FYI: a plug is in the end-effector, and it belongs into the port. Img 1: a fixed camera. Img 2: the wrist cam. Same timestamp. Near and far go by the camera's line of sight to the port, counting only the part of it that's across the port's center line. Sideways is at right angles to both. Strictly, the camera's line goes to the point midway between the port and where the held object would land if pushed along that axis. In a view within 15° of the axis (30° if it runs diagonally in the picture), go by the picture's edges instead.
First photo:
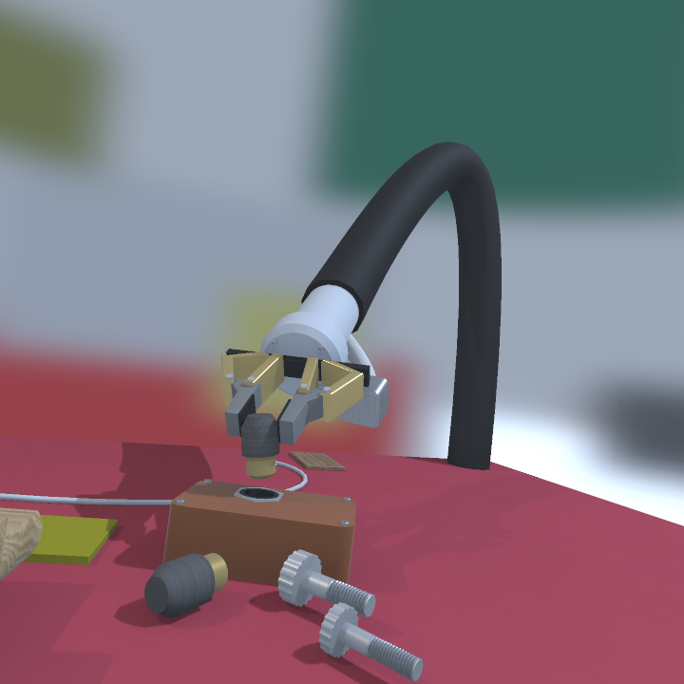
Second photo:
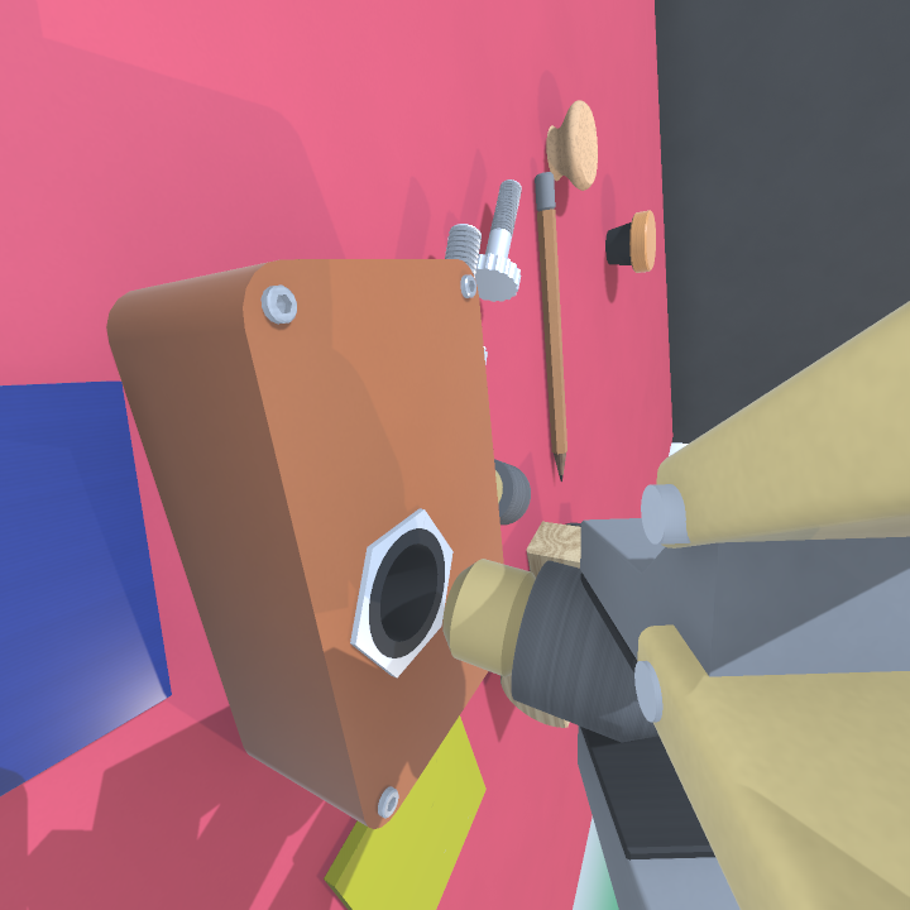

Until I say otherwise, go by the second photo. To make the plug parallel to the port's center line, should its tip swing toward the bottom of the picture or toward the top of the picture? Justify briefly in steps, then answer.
Tip at [458, 603]
20 mm back along its center line: [570, 639]
If it were straight, that would be at [568, 632]
The difference has a component of 7.1 px toward the bottom of the picture
At about 6.62 px/mm, that's 7.1 / 6.62 = 1.1 mm
Its rear end leans asin(1.1 / 20) = 3° that way, so its tip points toward the top of the picture
Answer: down
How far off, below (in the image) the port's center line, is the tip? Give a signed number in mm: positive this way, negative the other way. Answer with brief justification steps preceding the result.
Tip at [458, 603], port at [411, 591]
Gap along the axis ≈ 10.2 mm
Pushed straight in, it lands at [411, 591]
Its miss has a component of 0.8 px toward the top of the picture
Scale that way ≈ 5.55 px/mm
Offset = 0.8 / 5.55 = 0.1 mm
Answer: -0.1
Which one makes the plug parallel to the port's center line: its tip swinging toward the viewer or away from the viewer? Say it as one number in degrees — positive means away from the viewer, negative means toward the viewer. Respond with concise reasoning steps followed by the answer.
If it were straight, the plug would be seen about 62° from end-on
It's seen about 71° from end-on
Its rear end leans 71 - 62 = 9° away from the viewer, so its tip points toward the viewer
Answer: 9
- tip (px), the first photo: [261, 476]
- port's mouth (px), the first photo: [259, 493]
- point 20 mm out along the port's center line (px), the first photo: [263, 460]
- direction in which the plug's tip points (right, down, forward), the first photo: [0.02, 1.00, 0.01]
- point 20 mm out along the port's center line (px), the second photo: [508, 617]
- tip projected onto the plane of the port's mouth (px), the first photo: [259, 493]
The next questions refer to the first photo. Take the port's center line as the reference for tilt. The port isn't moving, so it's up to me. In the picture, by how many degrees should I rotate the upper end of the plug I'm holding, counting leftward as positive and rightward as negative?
-8°
